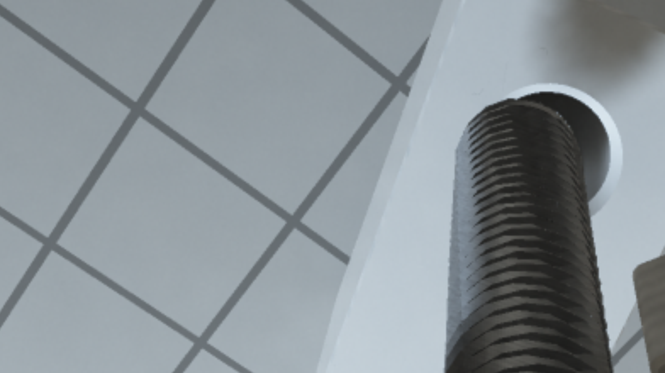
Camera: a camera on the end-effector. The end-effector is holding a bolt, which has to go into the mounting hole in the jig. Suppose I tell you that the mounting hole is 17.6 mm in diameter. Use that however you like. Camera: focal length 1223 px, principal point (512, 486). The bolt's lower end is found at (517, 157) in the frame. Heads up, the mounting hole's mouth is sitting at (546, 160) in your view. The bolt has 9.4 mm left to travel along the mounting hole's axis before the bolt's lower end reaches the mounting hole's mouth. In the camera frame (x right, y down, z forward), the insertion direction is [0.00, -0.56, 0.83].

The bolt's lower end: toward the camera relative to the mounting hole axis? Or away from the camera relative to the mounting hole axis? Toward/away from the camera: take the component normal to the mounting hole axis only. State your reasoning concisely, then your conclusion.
Tip at (517, 157), mounting hole at (546, 160)
Gap along the axis ≈ 9.4 mm
Pushed straight in, it lands at (517, 133)
Its miss has a component of 28.2 px toward the camera
Scale that way ≈ 7.35 px/mm
Offset = 28.2 / 7.35 = 3.8 mm
Answer: Toward
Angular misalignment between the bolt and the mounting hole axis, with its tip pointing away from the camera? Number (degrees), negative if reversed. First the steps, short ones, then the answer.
Tip at (517, 157)
30 mm back along its center line: (523, 268)
If it were straight, that would be at (518, 254)
The difference has a component of 14.3 px away from the camera
At about 8.72 px/mm, that's 14.3 / 8.72 = 1.6 mm
Its back end leans asin(1.6 / 30) = 3° that way, so its tip points toward the camera
Answer: -3
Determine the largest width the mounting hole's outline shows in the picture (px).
131 px
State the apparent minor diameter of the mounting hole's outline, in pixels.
126 px
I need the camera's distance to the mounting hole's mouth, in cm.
17.0 cm
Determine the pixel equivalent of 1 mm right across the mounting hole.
7.4
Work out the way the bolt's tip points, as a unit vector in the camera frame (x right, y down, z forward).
[-0.02, -0.61, 0.79]
